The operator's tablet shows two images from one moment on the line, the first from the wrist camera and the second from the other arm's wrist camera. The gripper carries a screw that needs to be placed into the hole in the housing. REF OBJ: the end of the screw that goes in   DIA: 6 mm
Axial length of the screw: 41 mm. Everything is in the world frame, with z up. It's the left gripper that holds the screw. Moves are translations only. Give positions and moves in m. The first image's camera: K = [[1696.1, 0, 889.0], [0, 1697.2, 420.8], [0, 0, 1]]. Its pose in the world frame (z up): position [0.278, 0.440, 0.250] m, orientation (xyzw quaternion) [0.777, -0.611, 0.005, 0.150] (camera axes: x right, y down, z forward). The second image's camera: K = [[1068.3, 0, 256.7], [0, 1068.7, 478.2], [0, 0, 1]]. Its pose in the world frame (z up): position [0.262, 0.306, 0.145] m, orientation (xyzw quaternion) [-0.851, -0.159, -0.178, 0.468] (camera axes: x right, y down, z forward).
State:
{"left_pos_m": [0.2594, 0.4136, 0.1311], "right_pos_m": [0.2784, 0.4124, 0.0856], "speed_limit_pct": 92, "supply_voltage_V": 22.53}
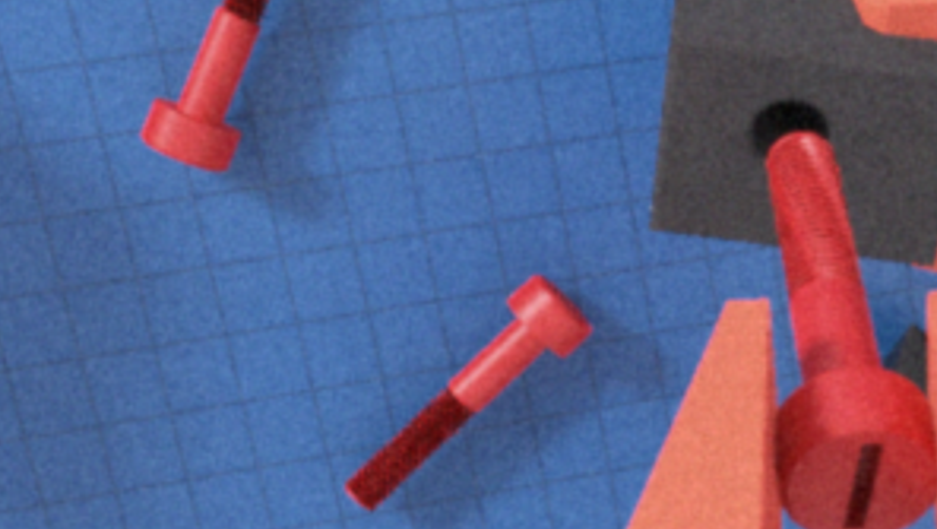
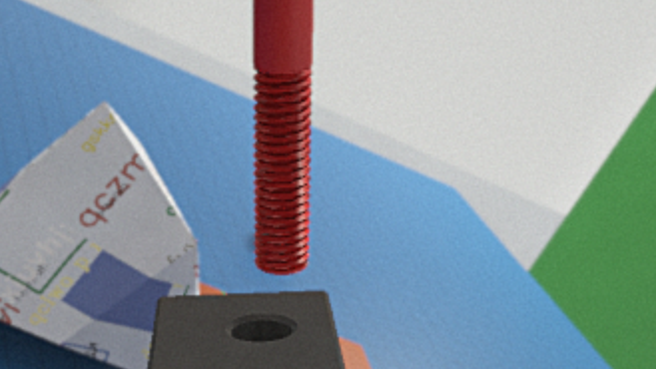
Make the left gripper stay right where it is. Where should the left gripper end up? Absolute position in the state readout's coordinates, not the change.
[0.2594, 0.4136, 0.1311]
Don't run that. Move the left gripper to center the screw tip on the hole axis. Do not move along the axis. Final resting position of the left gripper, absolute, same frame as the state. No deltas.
[0.2573, 0.4138, 0.1299]
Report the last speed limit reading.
92%
